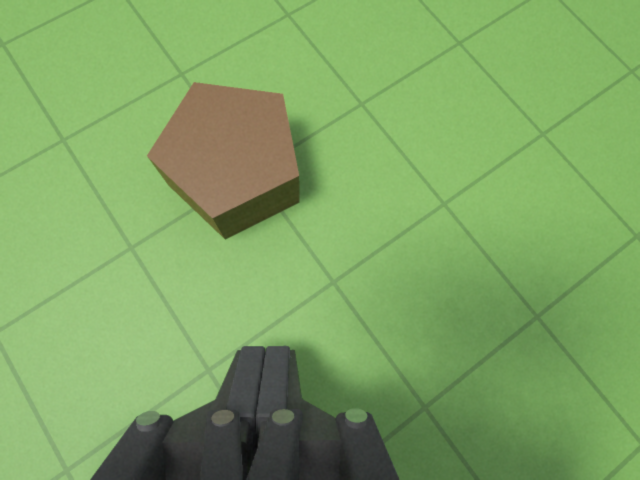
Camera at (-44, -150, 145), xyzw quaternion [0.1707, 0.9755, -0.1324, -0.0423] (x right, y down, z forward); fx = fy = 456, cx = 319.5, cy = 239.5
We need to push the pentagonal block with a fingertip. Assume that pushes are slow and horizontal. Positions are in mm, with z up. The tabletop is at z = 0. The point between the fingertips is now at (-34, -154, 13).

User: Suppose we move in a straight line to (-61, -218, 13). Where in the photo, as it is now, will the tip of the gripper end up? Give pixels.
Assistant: (281, 143)

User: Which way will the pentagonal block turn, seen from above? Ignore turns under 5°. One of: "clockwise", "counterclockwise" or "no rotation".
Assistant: counterclockwise

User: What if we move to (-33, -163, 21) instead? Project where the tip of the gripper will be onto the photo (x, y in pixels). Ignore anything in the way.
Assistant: (249, 338)

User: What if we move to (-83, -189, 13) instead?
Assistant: (380, 203)
